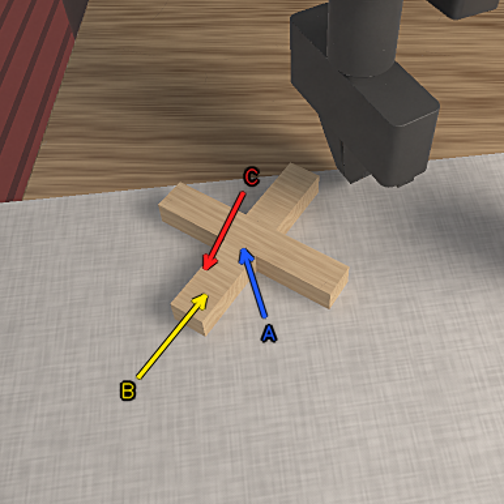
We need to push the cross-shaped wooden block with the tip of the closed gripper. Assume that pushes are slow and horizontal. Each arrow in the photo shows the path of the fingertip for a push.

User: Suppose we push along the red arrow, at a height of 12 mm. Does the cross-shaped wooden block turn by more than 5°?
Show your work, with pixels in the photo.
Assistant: The push goes from (242, 193) to (205, 267).
In the photo, it goes mostly down.
The center of mass is at (251, 242).
The push's line passes left of the center of mass.
Pushing down, left of the center of mass, turns it counterclockwise.
Answer: Yes
